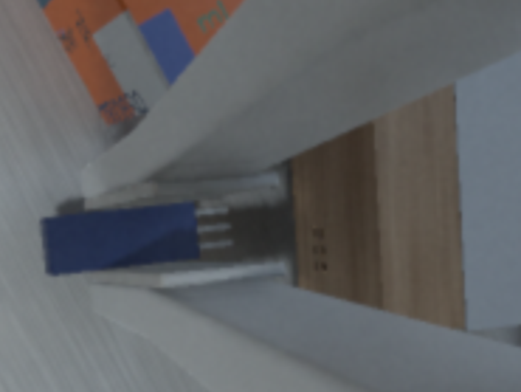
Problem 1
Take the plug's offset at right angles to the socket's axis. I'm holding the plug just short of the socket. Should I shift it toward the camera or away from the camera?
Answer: I should shift it toward the camera.
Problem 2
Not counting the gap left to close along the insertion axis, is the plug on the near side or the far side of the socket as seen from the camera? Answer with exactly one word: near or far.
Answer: far
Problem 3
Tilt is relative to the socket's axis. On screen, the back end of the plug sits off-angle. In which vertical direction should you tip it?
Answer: Up
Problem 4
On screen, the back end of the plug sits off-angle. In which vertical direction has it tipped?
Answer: Down
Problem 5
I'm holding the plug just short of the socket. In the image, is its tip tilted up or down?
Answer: Up
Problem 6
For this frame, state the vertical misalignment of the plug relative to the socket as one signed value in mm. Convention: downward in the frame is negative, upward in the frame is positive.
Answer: +4.7 mm
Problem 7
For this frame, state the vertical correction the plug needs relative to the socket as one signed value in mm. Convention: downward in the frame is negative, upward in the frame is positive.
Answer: -4.7 mm
